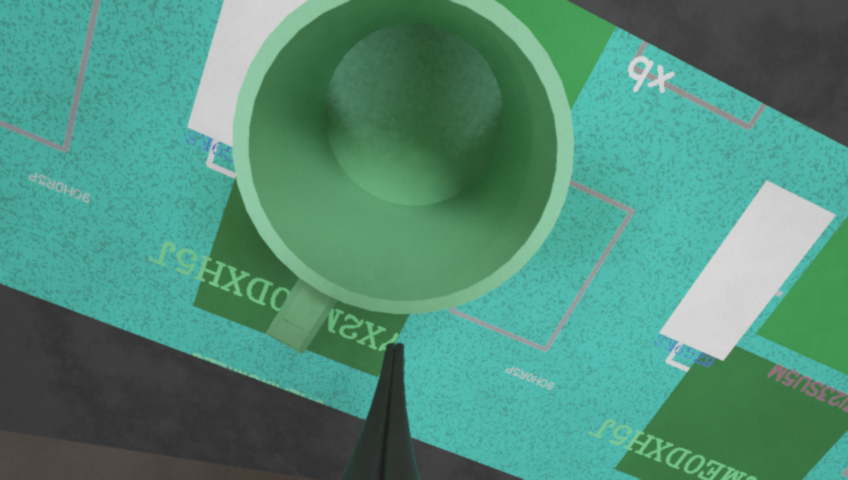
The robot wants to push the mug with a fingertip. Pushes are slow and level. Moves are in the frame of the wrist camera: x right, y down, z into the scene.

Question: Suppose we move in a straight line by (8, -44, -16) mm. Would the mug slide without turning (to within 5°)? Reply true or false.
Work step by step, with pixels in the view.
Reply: The push goes from (395, 349) to (421, 200).
In the view, it goes mostly up.
The center of mass is at (400, 148). Projected to the push's height, it's at (394, 165).
The push's line passes right of the center of mass.
Pushing up, right of the center of mass, turns it counterclockwise.
Answer: false

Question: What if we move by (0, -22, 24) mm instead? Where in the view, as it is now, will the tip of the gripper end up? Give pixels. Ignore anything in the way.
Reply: (399, 271)
